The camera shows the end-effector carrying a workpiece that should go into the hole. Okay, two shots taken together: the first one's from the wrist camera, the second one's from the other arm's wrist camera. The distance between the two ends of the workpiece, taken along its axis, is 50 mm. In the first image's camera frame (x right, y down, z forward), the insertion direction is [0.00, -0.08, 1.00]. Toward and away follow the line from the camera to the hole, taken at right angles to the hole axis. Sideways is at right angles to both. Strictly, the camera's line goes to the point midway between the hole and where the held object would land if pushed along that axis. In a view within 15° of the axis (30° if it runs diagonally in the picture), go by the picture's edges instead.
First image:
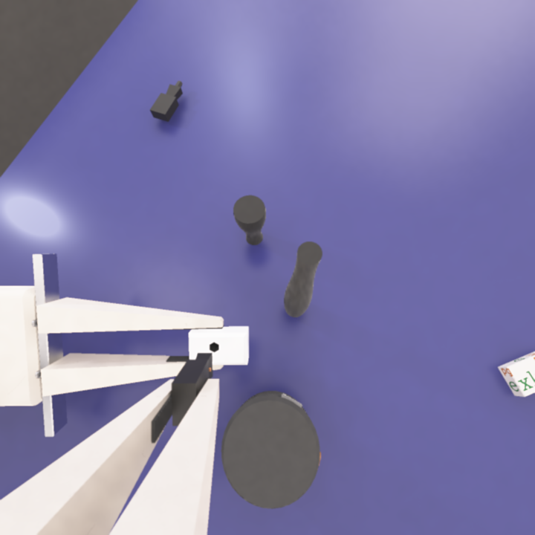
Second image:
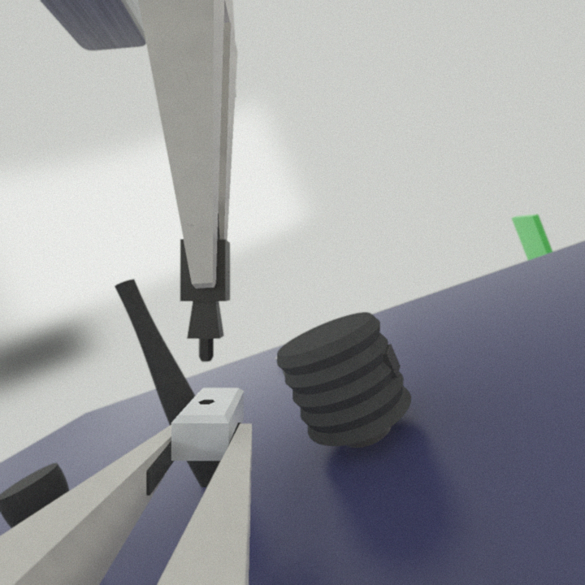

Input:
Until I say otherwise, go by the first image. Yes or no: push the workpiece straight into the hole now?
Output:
Yes. It's lined up and straight, so slide it straight in.
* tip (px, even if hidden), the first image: [208, 357]
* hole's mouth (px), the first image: [214, 347]
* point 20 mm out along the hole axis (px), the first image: [207, 359]
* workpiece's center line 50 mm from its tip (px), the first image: [184, 404]
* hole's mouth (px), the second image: [206, 401]
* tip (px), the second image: [206, 360]
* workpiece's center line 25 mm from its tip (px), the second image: [206, 301]
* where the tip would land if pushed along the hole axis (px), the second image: [206, 401]
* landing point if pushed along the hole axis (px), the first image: [214, 346]
